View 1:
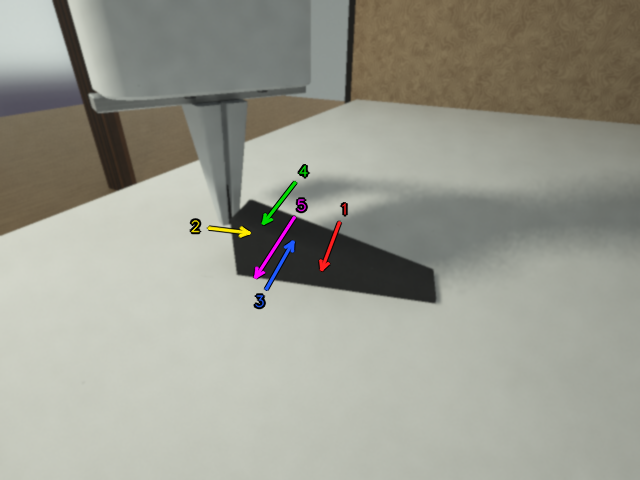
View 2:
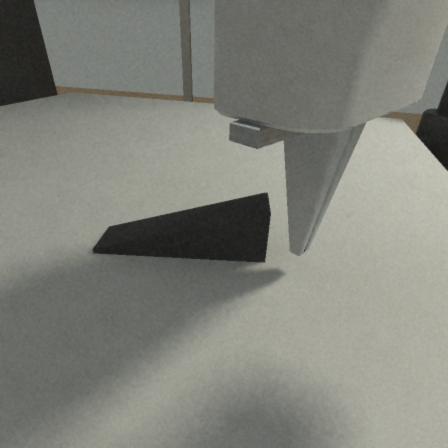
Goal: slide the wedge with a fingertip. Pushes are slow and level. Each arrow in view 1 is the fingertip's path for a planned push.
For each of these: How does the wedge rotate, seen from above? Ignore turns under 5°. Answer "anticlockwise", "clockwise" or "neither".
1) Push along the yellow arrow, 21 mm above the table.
neither
